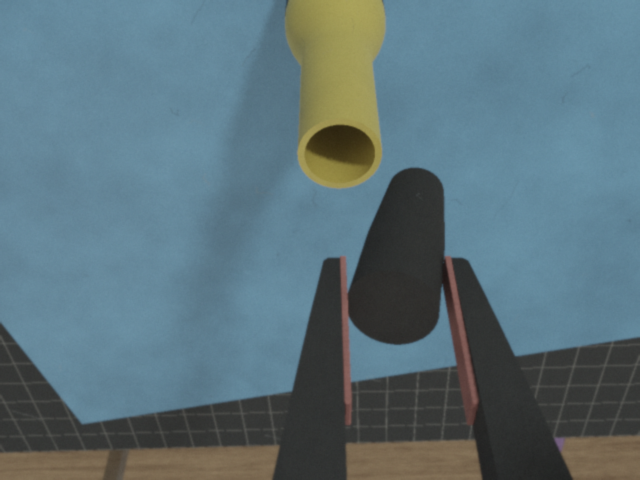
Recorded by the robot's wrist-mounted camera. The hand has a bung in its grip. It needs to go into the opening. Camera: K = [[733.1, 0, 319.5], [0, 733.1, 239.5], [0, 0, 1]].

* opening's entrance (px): x=339, y=154
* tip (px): x=415, y=192
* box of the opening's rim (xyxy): [304, 124, 375, 182]
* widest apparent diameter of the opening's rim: 71 px
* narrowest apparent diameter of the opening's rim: 58 px
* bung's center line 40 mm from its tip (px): x=394, y=296
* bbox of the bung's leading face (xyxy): [388, 167, 444, 216]
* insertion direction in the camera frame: [0.00, -0.66, 0.75]
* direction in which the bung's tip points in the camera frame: [0.21, -0.55, 0.81]
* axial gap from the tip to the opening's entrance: 7.9 mm
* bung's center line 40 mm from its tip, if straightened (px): x=436, y=318
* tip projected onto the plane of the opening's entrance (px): x=412, y=172
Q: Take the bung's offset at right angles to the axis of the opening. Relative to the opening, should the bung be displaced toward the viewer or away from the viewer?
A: Toward the viewer
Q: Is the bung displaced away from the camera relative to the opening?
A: Yes
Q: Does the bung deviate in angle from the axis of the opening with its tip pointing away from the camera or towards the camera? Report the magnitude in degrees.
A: away, 8.9°
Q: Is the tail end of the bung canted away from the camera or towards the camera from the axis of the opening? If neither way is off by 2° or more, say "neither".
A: towards
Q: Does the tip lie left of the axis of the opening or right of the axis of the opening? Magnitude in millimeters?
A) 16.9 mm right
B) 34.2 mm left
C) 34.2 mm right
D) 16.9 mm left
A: A
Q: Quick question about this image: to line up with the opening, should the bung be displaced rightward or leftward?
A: It should be displaced leftward.
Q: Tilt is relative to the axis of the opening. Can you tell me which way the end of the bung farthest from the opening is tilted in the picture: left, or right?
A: Left
